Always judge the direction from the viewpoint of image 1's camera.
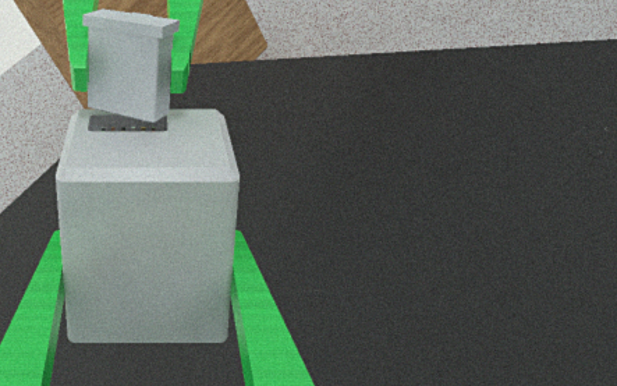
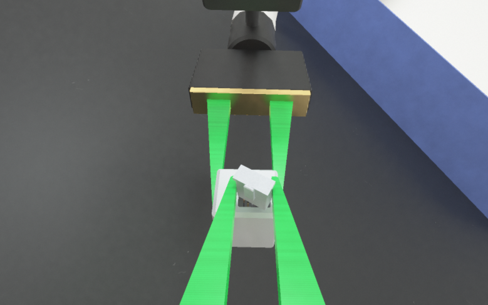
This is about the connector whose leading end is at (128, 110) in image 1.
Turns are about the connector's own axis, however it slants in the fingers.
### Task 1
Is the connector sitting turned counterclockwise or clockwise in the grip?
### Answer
Clockwise
